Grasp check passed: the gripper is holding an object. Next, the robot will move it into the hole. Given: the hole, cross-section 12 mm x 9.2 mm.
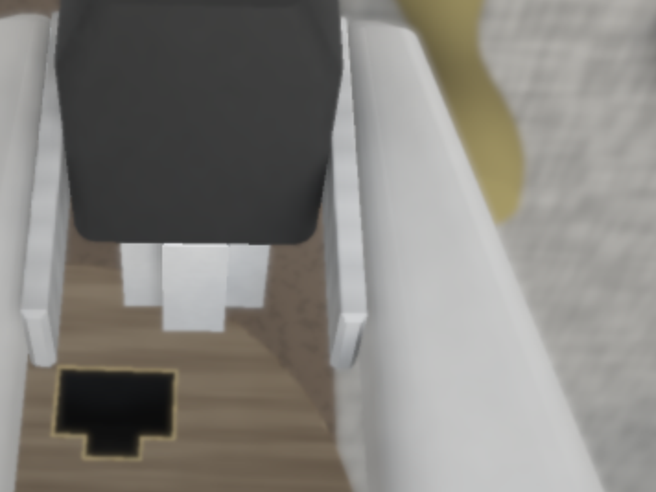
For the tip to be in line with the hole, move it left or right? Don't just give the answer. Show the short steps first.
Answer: Tip at (194, 272), hole at (115, 402)
Gap along the axis ≈ 29.7 mm
Pushed straight in, it lands at (181, 407)
Its miss has a component of 66.0 px right
Scale that way ≈ 9.7 px/mm
Offset = 66.0 / 9.7 = 6.8 mm
Answer: left

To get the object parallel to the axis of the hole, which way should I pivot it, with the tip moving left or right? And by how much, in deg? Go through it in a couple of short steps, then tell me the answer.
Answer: Tip at (194, 272)
30 mm back along its center line: (199, 66)
If it were straight, that would be at (214, 65)
The difference has a component of 15.6 px left
At about 14.7 px/mm, that's 15.6 / 14.7 = 1.1 mm
Its tail end leans asin(1.1 / 30) = 2° that way, so its tip points right
Answer: left, 2°
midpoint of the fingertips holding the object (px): (199, 43)
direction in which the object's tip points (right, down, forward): [-0.04, 0.62, 0.79]
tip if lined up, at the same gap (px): (115, 266)
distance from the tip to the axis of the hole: 6.8 mm
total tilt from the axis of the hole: 2°
